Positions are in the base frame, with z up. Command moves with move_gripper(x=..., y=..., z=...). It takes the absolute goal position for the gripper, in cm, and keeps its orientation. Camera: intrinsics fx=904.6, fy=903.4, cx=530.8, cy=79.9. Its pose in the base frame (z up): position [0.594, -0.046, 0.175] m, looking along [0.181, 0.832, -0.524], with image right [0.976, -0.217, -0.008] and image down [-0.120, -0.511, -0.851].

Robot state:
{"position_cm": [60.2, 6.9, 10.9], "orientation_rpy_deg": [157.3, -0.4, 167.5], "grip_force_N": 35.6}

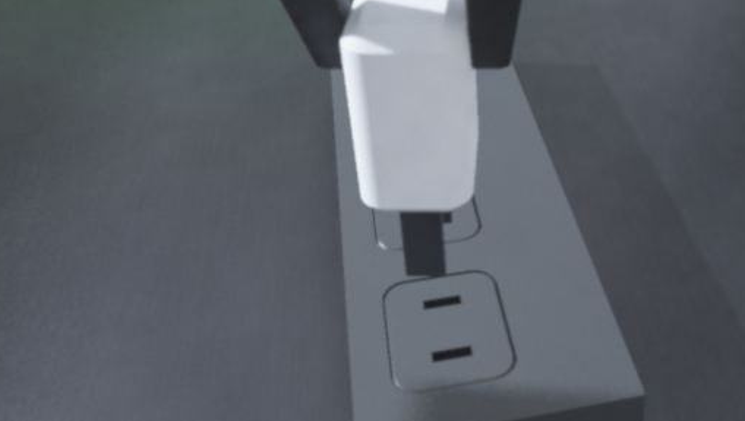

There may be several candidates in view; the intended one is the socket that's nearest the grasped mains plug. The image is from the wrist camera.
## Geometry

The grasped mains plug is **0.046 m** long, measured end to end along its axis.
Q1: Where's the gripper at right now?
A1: [60.2, 6.9, 10.9]
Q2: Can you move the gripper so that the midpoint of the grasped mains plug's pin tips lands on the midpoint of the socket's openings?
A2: move_gripper(x=60.4, y=7.2, z=8.7)
